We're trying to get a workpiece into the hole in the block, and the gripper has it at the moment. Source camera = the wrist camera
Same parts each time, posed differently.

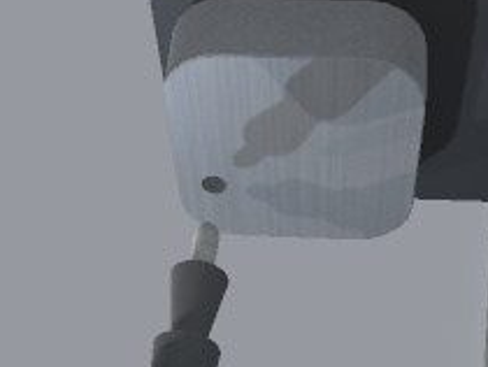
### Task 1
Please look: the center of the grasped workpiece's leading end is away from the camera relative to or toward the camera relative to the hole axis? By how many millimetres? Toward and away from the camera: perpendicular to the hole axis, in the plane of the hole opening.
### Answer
toward, 0.2 mm

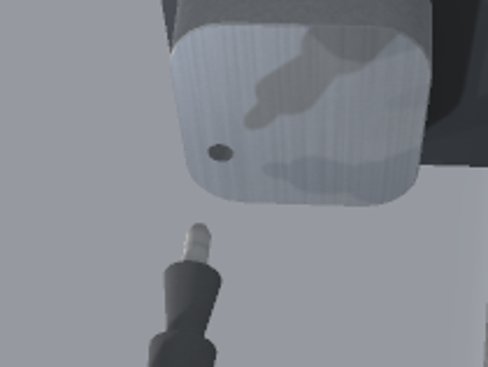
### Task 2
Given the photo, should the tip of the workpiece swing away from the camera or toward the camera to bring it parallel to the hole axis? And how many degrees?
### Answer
toward, 3 deg
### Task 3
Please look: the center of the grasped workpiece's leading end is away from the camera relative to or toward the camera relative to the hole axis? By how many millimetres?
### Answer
away, 2.5 mm

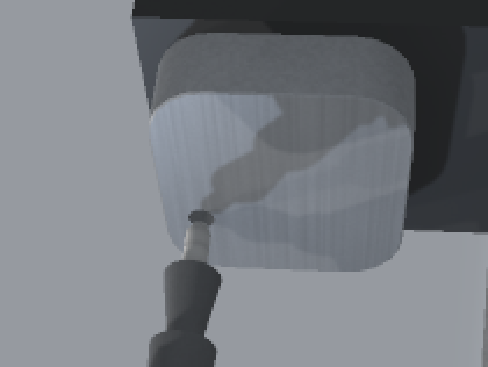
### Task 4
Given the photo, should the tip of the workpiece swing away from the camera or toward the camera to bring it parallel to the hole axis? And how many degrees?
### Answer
0 deg
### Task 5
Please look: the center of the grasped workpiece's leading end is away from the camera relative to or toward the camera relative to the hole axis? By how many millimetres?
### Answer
toward, 1.2 mm

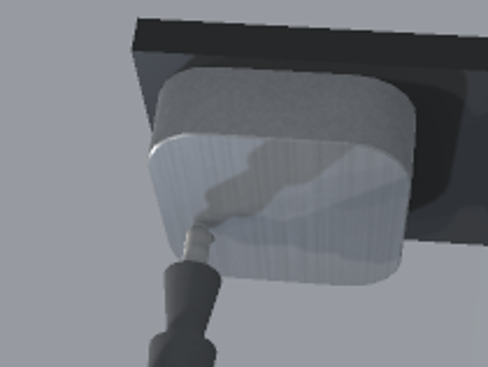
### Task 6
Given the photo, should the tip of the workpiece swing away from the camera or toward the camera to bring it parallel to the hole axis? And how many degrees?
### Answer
toward, 8 deg
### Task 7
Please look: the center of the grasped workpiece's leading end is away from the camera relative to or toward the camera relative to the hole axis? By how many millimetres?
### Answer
toward, 4.3 mm

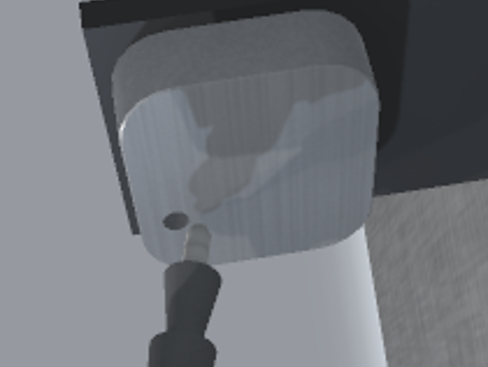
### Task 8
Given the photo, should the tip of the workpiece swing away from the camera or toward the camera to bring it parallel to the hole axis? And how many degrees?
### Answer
away, 1 deg
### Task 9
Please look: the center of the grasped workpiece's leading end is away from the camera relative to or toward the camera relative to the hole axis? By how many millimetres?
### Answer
toward, 0.6 mm

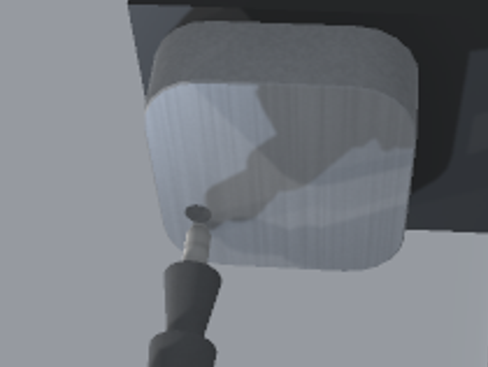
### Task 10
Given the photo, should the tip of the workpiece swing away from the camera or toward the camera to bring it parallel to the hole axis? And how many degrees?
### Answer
0 deg
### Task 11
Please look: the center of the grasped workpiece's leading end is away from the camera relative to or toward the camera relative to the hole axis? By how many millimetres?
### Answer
away, 4.0 mm

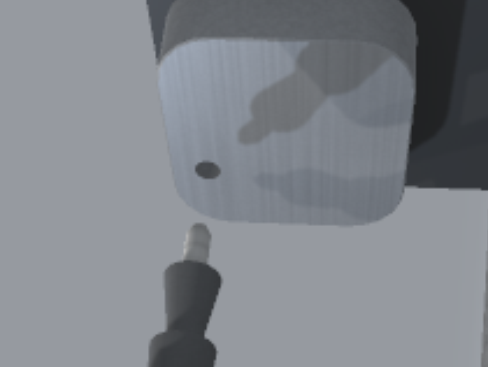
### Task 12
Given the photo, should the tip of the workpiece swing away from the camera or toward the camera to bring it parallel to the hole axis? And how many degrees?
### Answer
0 deg
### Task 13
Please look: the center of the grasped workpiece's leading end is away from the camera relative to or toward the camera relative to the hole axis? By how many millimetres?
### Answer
0.0 mm

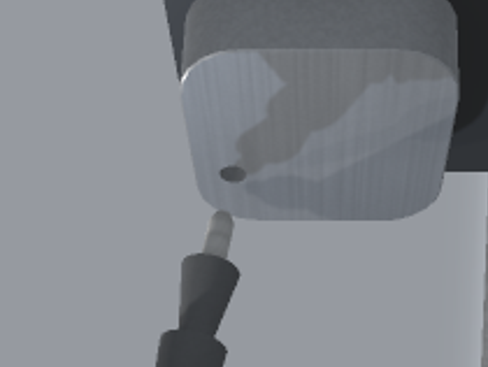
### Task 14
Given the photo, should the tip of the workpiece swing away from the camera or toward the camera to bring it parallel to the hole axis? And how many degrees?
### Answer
away, 1 deg
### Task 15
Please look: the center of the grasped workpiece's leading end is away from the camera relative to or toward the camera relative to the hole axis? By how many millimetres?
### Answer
away, 3.4 mm
